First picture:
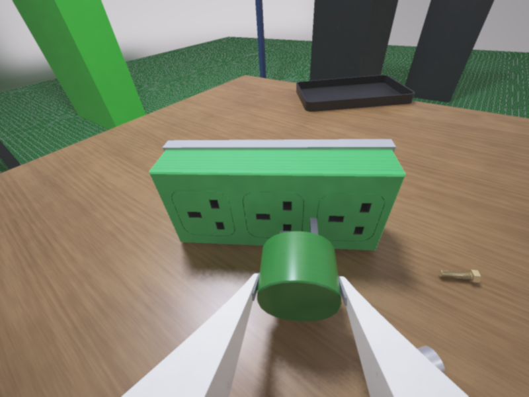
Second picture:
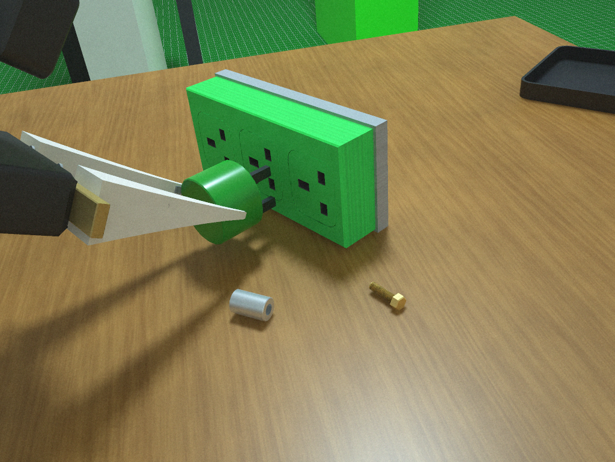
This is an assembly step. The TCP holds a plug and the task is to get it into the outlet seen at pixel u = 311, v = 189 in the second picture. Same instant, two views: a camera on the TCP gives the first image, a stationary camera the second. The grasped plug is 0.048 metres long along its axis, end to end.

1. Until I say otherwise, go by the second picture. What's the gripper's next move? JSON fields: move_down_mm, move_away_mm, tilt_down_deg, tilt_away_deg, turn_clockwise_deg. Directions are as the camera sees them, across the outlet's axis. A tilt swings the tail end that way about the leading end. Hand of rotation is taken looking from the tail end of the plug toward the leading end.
{"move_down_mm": 19.0, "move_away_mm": -27.4, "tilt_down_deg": 0, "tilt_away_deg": 0, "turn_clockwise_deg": 2}
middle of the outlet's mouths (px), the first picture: [347, 219]
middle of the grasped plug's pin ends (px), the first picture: [297, 232]
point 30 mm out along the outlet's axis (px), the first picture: [355, 256]
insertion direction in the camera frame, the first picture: [0.10, -0.66, 0.74]
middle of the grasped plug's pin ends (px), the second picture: [262, 181]
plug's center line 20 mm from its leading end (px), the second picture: [237, 193]
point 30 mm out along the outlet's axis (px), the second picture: [275, 209]
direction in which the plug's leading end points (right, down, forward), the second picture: [0.73, -0.44, 0.53]
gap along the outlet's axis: 12.8 mm
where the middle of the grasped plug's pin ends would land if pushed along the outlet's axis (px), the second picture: [277, 173]
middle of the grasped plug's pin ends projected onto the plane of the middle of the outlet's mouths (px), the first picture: [297, 218]
